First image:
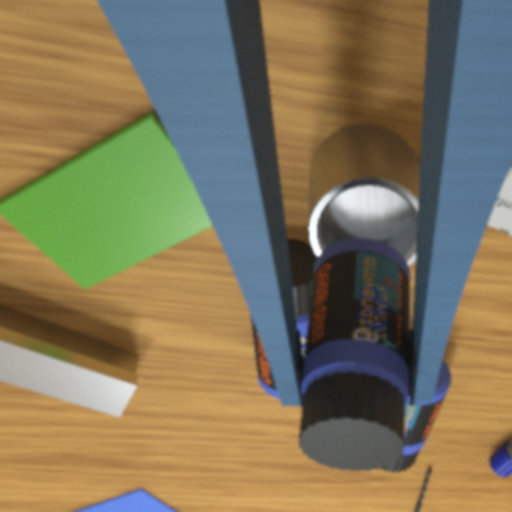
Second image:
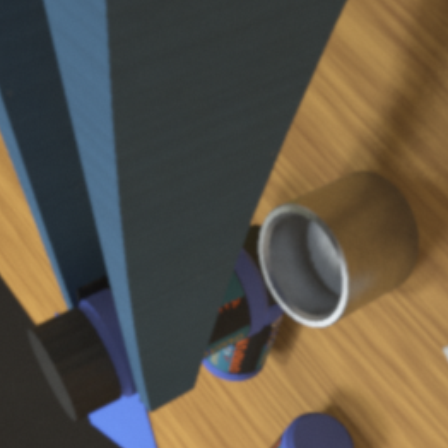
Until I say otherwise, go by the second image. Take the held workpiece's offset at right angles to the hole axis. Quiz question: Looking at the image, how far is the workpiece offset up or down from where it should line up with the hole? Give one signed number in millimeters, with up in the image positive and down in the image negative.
+3.4 mm
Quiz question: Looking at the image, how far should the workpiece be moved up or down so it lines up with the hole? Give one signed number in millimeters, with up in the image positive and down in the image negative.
-3.4 mm
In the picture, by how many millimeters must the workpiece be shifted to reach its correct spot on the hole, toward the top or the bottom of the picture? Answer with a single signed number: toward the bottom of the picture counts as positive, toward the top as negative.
+3.4 mm
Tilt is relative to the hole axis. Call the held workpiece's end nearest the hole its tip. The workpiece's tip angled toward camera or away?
toward
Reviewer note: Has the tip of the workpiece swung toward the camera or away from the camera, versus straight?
The tip has swung 8° toward the camera.
